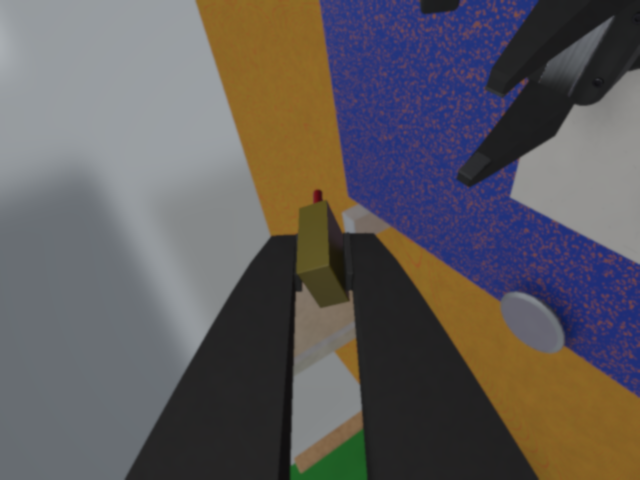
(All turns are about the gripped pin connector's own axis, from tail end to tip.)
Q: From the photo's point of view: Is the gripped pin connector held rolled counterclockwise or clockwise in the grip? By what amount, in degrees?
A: 20° counterclockwise
